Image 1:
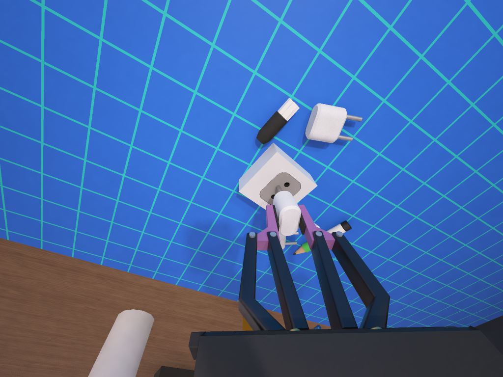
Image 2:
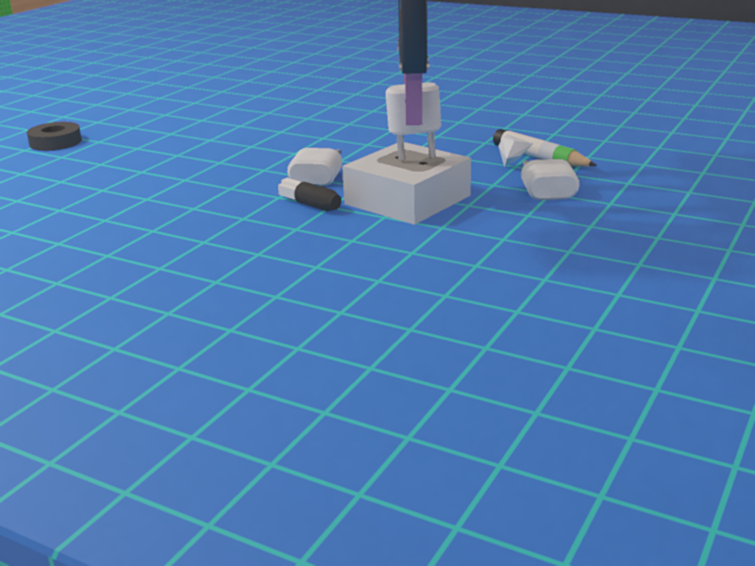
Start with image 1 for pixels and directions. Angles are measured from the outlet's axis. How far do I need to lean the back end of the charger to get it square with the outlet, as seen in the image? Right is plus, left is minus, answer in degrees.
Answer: -4.6°
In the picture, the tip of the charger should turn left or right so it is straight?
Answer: right
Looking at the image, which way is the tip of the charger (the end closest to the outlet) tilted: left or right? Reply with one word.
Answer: left
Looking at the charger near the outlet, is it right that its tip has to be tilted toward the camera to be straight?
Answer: Yes
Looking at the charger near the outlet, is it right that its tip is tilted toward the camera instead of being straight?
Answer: No
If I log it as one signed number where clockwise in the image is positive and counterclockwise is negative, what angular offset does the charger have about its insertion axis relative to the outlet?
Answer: -39.4°
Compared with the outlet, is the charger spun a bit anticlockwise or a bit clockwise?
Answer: anticlockwise
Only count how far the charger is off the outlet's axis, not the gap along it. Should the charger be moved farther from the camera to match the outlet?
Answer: No
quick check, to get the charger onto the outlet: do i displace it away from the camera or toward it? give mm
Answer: toward the camera, 2.6 mm
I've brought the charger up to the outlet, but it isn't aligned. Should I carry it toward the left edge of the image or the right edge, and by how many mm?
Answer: The right edge, 3.9 mm
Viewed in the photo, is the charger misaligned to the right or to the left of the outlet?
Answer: Left
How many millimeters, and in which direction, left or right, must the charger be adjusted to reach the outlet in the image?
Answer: 3.9 mm, right
